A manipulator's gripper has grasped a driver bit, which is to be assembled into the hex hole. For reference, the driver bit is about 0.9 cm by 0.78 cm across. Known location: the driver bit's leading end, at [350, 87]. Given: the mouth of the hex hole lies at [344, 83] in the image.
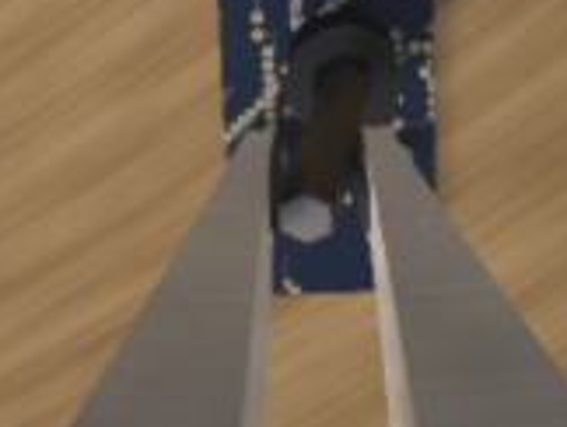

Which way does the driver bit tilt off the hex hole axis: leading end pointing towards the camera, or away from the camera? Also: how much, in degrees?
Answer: 6.9° towards

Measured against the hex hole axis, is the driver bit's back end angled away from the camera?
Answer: Yes

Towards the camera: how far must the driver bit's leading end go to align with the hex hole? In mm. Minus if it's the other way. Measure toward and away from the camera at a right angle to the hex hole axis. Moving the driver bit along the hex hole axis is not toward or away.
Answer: 0.2

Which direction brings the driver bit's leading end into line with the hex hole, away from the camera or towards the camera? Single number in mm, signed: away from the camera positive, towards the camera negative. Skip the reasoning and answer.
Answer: -0.2

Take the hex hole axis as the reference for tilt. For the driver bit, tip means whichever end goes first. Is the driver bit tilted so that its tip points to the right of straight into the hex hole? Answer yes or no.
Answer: yes

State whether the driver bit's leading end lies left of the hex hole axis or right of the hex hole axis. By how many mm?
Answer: 0.9 mm right

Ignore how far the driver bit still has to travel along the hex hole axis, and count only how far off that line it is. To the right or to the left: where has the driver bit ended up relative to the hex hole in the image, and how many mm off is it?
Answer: To the right, 0.9 mm
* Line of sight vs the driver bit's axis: 28.1°
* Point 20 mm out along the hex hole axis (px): [349, 125]
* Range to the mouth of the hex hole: 19.3 cm
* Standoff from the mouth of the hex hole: 2.2 mm
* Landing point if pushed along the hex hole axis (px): [349, 83]
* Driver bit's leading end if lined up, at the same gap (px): [344, 87]
